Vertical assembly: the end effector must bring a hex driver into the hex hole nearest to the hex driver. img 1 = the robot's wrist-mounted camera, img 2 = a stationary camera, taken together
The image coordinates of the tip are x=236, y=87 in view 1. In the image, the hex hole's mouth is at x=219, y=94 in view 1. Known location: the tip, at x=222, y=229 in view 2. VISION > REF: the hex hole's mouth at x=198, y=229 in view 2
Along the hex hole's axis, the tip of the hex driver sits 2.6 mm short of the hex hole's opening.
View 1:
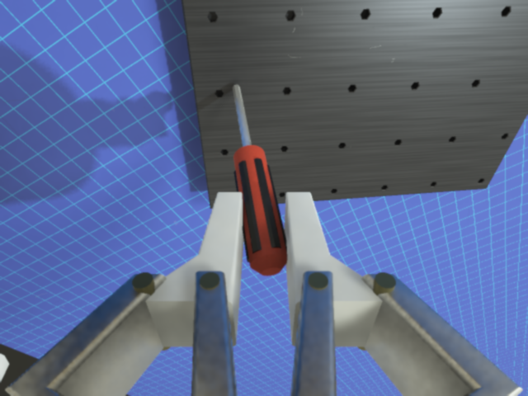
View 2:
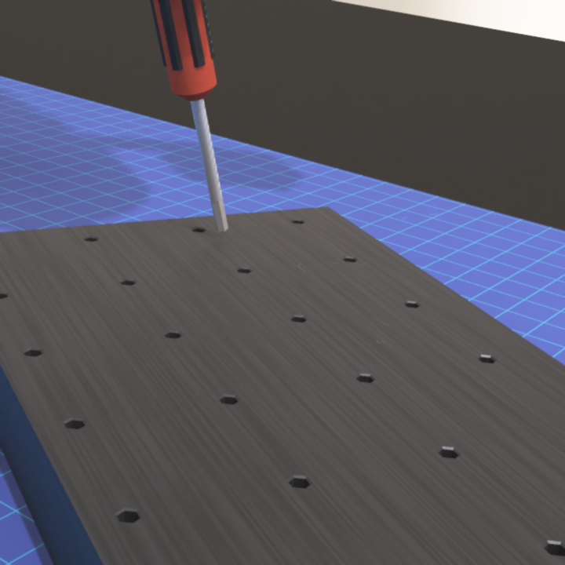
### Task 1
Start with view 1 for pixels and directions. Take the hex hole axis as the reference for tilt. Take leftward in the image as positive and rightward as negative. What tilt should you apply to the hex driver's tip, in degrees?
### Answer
-3.3°

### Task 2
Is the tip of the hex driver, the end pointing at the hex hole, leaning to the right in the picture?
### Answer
No

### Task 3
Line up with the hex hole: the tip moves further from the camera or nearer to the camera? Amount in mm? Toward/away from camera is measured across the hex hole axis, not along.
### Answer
3.9 mm further

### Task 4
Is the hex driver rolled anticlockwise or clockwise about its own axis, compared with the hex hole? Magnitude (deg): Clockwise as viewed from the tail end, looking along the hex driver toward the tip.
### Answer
Can't tell exactly from this view: probably between 14.0° clockwise and 18.0° anticlockwise. I'd look again from closer, or from another side.

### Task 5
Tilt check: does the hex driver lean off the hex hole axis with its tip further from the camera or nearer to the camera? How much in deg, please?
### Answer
15.5° nearer

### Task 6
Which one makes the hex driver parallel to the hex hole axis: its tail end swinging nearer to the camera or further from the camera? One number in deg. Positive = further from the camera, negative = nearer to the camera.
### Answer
-15.5

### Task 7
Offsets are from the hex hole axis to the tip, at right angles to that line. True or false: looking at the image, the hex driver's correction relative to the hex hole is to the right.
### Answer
False

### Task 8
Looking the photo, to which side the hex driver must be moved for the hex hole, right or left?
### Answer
Left
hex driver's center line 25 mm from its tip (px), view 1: x=242, y=123
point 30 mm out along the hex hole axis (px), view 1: x=219, y=122
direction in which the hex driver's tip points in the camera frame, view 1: [-0.17, -0.81, 0.57]
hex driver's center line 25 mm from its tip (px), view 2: x=206, y=150
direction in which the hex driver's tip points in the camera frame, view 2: [0.14, 0.84, 0.52]
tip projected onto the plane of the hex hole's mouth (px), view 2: x=221, y=238
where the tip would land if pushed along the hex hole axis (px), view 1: x=235, y=85
